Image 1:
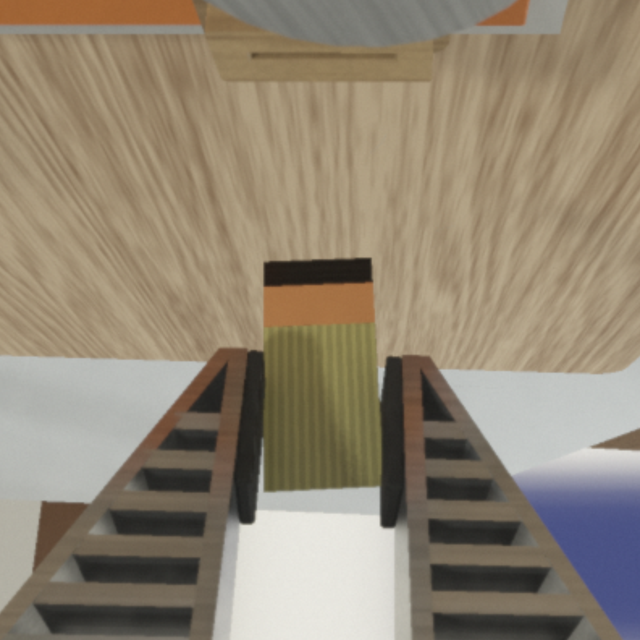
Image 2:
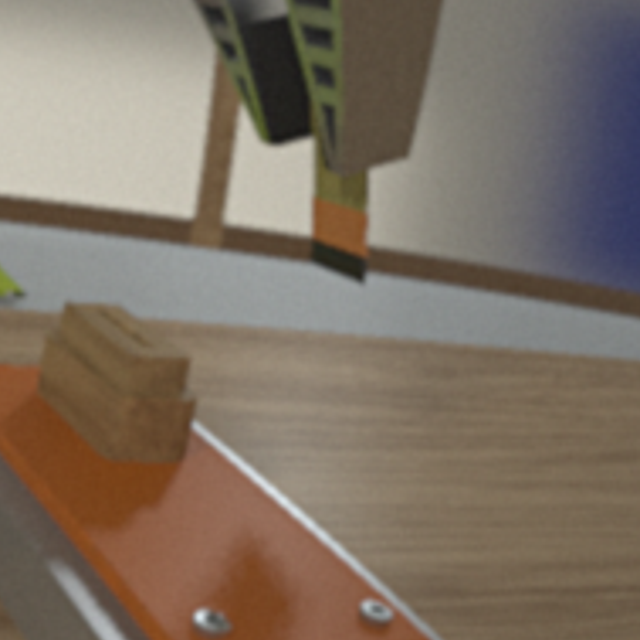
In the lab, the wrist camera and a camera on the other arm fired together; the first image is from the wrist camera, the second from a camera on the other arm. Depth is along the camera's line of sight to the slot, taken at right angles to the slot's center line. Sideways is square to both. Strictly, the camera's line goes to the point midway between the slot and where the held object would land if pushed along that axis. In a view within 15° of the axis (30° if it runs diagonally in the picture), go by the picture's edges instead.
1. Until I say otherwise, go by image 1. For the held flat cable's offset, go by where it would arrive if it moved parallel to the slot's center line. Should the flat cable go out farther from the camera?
No
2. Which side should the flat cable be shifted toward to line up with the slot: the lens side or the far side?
the lens side
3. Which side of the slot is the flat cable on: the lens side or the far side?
the far side
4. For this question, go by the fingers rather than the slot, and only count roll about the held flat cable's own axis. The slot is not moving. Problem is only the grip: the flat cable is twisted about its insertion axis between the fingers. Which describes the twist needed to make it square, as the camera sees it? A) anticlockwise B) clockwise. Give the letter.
B
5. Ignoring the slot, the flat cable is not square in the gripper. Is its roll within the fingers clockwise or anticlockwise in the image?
Anticlockwise
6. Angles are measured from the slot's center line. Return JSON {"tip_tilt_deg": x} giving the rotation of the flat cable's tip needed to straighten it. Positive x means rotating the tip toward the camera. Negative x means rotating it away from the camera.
{"tip_tilt_deg": 8}
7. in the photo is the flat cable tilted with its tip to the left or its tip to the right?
left
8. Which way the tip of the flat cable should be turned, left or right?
It should be turned to the right.
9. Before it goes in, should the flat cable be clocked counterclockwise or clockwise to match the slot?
counterclockwise
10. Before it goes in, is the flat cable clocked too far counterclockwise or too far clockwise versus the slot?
clockwise
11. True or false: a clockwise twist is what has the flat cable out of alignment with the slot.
True
